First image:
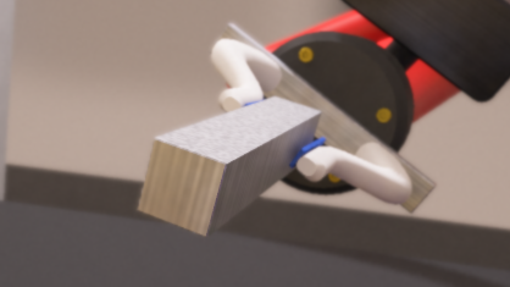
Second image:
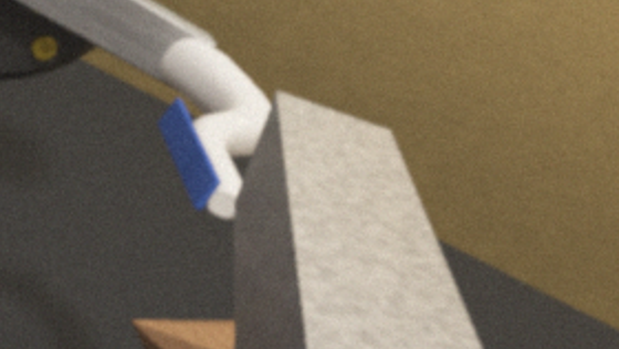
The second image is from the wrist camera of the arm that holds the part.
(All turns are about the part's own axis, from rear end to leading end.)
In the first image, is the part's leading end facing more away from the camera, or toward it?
Toward
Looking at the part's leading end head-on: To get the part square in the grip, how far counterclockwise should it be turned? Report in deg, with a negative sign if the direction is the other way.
-20
